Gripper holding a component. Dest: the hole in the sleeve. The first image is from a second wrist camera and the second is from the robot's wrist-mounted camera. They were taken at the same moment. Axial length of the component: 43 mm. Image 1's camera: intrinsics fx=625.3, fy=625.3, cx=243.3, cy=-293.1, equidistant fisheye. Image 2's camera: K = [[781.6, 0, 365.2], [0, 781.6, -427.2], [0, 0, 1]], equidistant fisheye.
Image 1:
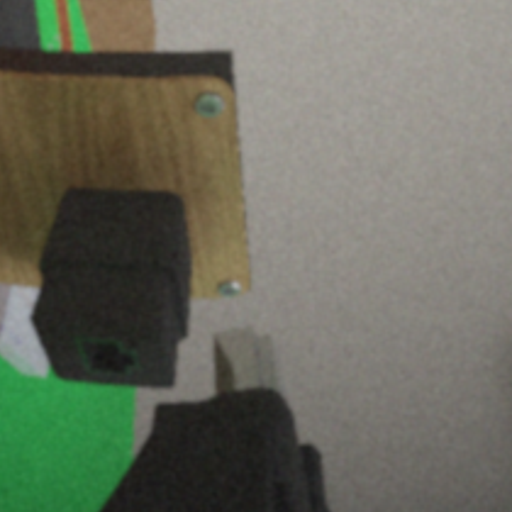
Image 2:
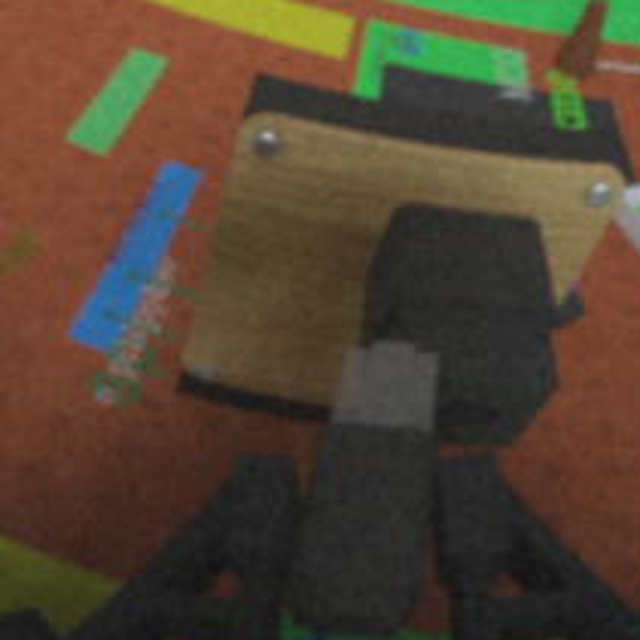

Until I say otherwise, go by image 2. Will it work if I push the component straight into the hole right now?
No. Swing the component's tail end 4 degrees to the right and 4 degrees further from the camera, pivoting on its tip. Roll it 13 degrees clockwise, as seen from its tail end. Shift the component 9.6 mm to the right and 31.6 mm further from the camera. Then slide it straight in.
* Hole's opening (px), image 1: (103, 357)
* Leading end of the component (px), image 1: (242, 346)
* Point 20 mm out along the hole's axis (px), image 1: (89, 432)
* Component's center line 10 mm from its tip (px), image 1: (246, 387)
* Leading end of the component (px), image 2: (392, 364)
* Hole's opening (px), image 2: (460, 416)
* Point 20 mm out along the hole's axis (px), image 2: (464, 510)
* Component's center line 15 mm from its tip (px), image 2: (379, 445)
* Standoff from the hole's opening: 8.8 mm
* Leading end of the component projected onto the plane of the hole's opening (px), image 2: (393, 319)
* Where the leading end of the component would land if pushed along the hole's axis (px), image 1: (241, 311)

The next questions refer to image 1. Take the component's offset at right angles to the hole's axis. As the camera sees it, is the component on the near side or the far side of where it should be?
the near side
